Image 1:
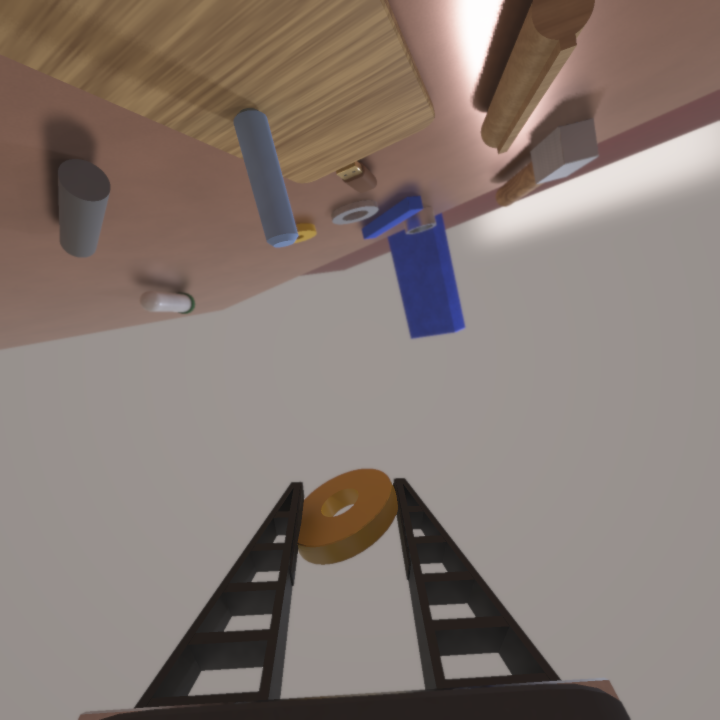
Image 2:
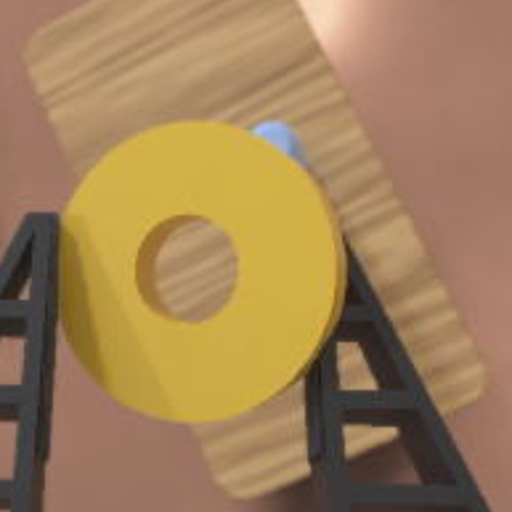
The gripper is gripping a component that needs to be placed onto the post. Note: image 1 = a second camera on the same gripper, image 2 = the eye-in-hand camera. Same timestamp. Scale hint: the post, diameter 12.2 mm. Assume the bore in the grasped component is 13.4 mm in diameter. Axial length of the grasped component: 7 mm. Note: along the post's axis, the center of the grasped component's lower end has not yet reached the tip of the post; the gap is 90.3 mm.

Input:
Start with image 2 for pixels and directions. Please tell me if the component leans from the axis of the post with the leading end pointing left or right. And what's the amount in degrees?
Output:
Right, 8.9 degrees

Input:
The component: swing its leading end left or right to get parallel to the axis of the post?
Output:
Left

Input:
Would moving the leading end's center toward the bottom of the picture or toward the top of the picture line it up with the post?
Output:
Up

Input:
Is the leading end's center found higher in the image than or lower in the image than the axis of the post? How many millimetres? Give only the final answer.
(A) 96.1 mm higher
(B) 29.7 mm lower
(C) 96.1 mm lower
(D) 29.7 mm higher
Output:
B

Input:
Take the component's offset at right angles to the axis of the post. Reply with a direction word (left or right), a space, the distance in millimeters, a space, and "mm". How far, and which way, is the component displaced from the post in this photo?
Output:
right 0.9 mm

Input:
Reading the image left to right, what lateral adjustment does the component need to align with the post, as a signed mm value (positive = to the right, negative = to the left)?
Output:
-0.9 mm

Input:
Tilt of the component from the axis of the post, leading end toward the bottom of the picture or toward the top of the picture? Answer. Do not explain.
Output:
Down

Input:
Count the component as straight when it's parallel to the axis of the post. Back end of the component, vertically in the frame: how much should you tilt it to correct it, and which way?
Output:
2.3°, down
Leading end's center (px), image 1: (339, 501)
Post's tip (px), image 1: (284, 244)
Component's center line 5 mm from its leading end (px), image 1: (345, 514)
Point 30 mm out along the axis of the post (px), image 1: (305, 321)
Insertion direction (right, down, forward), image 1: [-0.24, -0.96, -0.14]
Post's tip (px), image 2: (270, 146)
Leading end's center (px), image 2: (203, 272)
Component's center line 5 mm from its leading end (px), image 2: (190, 269)
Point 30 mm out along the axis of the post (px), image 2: (254, 123)
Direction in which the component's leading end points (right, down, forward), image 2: [0.38, 0.09, 0.92]
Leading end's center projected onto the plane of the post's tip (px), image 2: (275, 277)
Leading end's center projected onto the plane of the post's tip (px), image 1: (261, 224)
